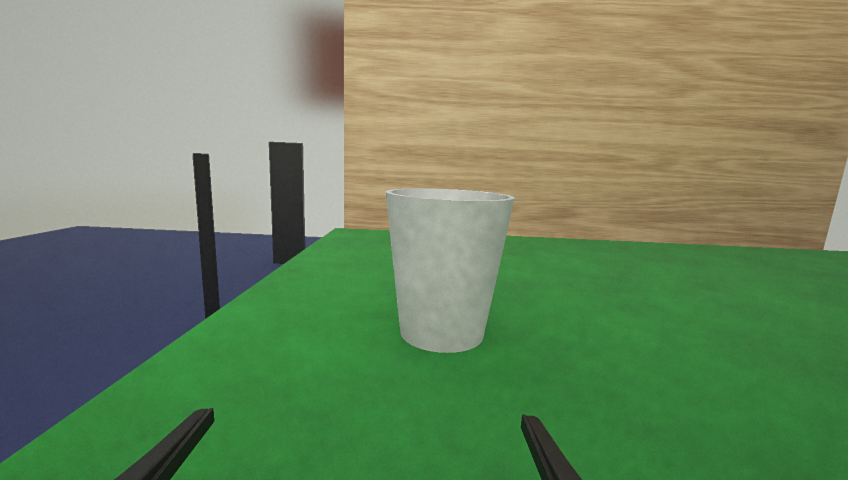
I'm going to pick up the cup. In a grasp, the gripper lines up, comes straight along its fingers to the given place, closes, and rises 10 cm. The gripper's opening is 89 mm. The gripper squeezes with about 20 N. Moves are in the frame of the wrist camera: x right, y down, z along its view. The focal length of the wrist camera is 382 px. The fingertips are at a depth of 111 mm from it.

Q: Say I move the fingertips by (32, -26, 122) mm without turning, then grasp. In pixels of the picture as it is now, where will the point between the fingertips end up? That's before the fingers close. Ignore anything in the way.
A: (450, 281)

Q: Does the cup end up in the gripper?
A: No
